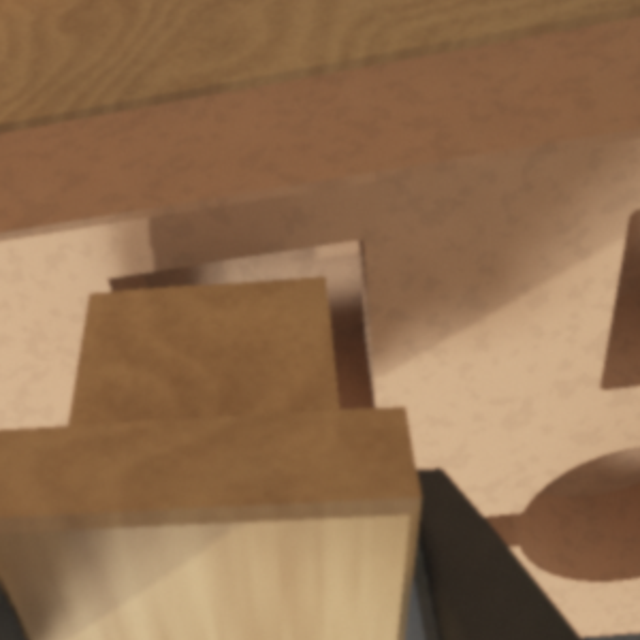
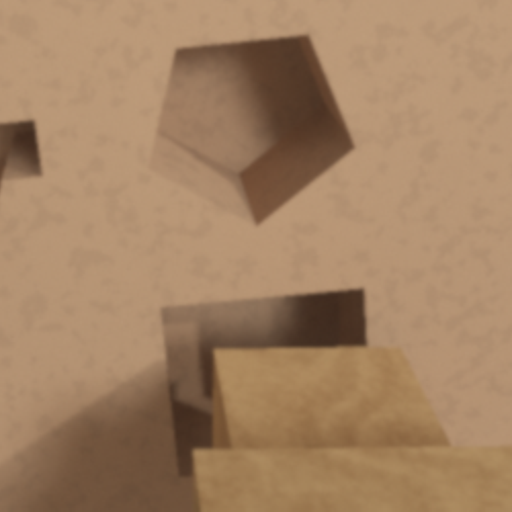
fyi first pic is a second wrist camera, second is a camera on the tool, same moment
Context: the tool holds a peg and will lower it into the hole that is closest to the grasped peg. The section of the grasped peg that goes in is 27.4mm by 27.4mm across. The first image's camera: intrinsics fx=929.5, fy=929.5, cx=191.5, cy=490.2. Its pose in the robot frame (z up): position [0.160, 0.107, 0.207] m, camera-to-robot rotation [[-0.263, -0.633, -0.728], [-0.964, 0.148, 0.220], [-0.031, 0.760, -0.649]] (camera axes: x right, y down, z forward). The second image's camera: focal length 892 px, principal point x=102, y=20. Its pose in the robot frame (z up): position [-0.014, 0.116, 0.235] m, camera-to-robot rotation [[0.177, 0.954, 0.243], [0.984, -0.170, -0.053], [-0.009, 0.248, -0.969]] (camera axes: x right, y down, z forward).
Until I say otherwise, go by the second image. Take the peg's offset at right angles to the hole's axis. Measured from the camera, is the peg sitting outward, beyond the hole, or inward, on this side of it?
Outward
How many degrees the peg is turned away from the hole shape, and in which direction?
5° clockwise
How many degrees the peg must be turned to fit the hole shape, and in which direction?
5° counterclockwise
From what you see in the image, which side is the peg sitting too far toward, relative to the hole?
The right
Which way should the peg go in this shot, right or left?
It should go left.
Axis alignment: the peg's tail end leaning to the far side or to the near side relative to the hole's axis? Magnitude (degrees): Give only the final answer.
0 deg
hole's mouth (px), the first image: x=251, y=356
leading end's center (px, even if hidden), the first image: x=216, y=366
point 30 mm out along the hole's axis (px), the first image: x=254, y=536
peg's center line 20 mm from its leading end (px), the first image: x=214, y=485
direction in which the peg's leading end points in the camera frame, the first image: [0.03, -0.76, 0.65]
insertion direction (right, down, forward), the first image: [0.03, -0.76, 0.65]
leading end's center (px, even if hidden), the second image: x=302, y=422
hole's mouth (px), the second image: x=268, y=385
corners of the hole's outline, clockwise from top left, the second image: x=160, y=307, x=364, y=287, x=372, y=460, x=178, y=477
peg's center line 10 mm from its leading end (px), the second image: x=316, y=470
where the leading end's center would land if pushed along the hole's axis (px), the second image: x=295, y=401
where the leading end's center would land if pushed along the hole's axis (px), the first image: x=217, y=342
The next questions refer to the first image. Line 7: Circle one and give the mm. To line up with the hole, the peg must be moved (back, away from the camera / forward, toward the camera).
Back, away from the camera, 2.6 mm
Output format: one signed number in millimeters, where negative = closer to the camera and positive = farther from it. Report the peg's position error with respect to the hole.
-2.6
